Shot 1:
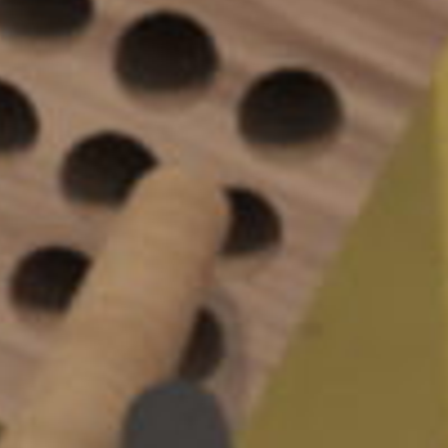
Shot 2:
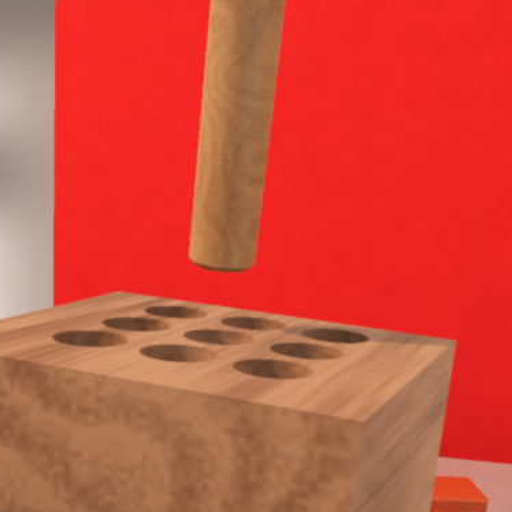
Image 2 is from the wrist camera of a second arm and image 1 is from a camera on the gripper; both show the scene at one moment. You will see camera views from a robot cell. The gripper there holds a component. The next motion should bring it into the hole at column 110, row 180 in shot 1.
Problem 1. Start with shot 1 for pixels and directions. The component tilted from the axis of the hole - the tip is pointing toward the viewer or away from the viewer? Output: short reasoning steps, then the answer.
If it were straight, the component would be seen about 20° from end-on
It's seen about 23° from end-on
Its rear end leans 23 - 20 = 3° away from the viewer, so its tip points toward the viewer
Answer: toward

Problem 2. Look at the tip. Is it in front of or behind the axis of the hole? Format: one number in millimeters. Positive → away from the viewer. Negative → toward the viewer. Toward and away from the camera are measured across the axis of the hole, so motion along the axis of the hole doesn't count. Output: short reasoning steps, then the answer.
Shot 1: tip at (180, 210), hole at (110, 180)
Shot 2: tip at (221, 264), hole at (219, 337)
Let g be the gap along the axis, d the offset away from shot 1's camera, and s the offset to the right in shot 1
s ≈ 8.8 mm
In shot 1 it looks 1.5 mm out along the axis: 0.33 g + 0.94 d - 0.06 s = 1.5
In shot 2 it looks 12.7 mm out along the axis: 0.98 g - 0.03 d + 0.2 s = 12.7
Solving: g = 11.1 mm, d = -1.7 mm
Answer: -1.7

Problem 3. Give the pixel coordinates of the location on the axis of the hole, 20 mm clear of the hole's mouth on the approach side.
(96, 238)

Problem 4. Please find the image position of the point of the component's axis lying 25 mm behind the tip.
(140, 298)

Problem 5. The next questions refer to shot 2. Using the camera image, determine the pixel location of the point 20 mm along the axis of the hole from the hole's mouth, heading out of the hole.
(227, 217)

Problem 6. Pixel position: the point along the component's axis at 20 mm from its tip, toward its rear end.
(233, 147)

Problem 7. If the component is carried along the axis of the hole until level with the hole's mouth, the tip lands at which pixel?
(217, 326)

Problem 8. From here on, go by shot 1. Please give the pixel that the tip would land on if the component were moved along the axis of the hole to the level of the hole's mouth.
(184, 179)
